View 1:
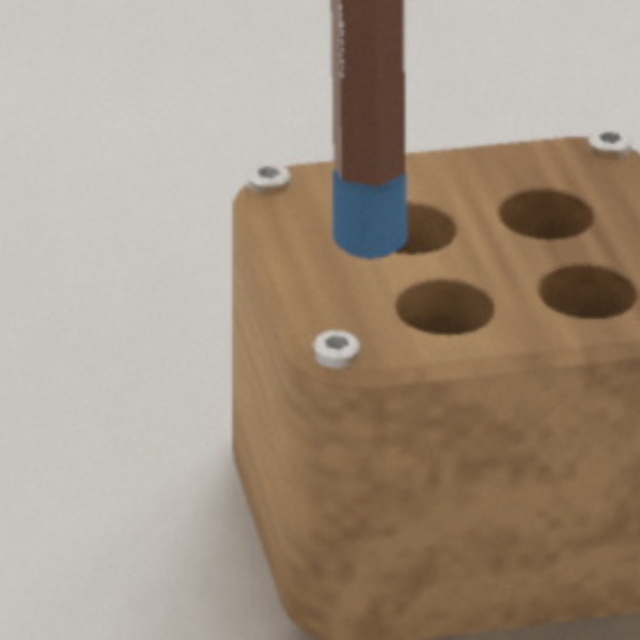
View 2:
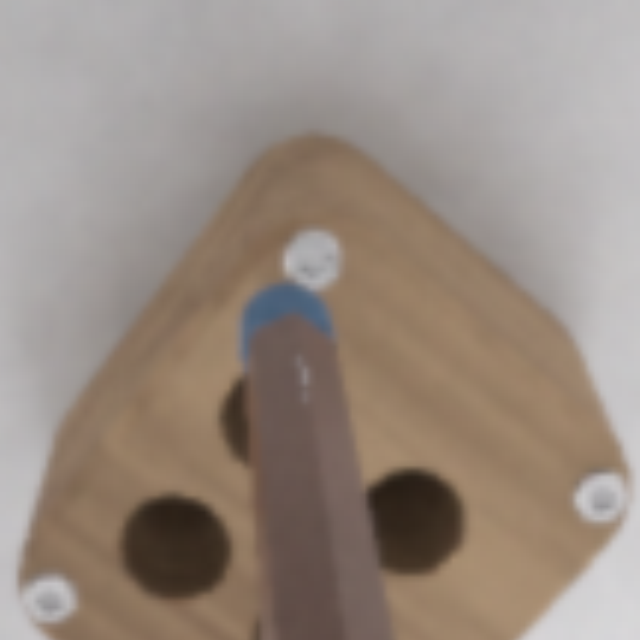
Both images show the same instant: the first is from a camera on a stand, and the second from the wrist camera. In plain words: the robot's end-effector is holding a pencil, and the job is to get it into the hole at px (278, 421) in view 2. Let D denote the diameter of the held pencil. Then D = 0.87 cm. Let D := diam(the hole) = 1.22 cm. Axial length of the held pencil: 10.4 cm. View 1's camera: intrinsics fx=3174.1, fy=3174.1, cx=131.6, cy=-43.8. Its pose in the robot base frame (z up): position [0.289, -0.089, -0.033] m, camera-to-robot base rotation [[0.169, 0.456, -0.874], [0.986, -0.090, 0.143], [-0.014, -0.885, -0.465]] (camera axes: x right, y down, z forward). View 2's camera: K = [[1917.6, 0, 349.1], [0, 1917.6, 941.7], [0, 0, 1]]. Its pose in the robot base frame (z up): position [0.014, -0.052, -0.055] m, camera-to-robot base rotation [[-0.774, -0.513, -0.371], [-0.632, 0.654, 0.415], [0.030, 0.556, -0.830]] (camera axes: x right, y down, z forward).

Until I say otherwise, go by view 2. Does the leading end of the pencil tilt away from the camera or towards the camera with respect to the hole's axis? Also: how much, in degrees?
0.3 deg away
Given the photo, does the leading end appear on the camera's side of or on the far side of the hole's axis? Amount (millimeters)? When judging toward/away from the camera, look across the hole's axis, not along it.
14 mm to the camera's side
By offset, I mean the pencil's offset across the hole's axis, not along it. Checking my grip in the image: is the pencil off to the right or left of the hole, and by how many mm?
Right, 1 mm
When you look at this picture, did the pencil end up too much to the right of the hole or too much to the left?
right
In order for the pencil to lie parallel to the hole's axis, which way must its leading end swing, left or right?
Right
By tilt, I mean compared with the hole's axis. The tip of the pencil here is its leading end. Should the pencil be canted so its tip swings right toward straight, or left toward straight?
Right
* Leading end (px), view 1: (370, 244)
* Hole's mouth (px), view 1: (444, 305)
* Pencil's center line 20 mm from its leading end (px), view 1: (368, 96)
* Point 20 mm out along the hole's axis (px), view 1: (450, 167)
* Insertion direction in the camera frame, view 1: [0.01, 0.89, 0.47]
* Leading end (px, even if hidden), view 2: (285, 326)
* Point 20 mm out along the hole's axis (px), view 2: (277, 489)
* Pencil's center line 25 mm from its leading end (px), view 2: (296, 411)
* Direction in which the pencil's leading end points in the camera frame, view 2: [-0.06, -0.55, 0.83]
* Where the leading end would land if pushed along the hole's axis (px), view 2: (285, 281)
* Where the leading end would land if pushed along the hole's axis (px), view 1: (367, 354)
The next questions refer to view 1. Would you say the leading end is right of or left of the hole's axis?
Left
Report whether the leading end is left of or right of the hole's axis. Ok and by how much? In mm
9 mm left
